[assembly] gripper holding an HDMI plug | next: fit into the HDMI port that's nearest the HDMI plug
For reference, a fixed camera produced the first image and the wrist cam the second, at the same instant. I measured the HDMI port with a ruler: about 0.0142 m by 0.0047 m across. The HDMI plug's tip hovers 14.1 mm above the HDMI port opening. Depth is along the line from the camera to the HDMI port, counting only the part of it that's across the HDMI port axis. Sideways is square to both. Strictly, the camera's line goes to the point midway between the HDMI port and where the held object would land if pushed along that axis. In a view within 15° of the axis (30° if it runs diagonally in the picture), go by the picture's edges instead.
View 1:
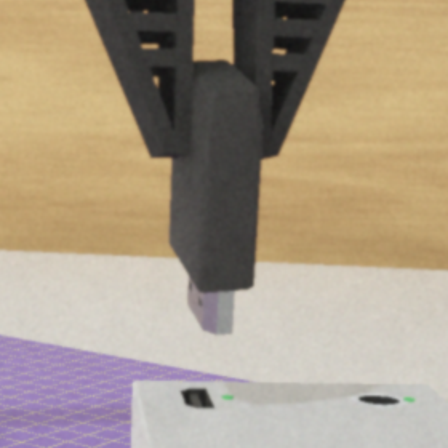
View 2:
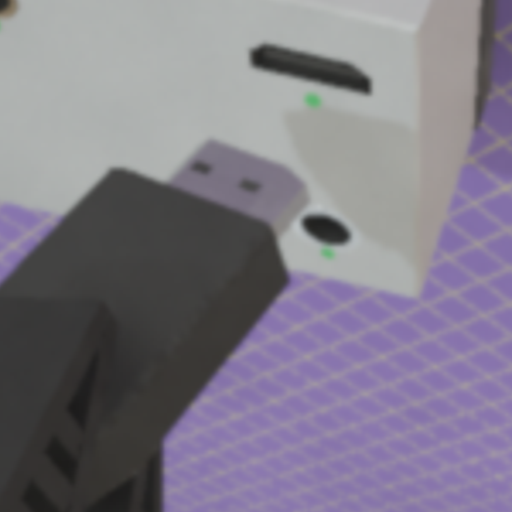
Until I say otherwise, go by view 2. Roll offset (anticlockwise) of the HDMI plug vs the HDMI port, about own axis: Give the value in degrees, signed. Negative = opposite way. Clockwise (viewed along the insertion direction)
10
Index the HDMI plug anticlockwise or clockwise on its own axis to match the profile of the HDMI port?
clockwise
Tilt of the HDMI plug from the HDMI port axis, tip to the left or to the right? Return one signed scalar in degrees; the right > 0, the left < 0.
15
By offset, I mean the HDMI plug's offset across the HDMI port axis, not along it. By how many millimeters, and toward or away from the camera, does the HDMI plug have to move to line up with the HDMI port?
2 mm toward the camera.
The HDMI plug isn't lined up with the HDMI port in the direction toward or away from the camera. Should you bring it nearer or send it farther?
Nearer
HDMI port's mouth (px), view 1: (196, 398)
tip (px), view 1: (207, 317)
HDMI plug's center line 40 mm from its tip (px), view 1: (218, 81)
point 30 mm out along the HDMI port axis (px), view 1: (202, 219)
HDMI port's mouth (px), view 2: (310, 67)
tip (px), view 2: (254, 165)
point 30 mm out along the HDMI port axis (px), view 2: (219, 281)
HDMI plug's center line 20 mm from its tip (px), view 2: (138, 296)
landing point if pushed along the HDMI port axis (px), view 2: (294, 71)
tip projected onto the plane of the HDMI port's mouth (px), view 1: (204, 401)
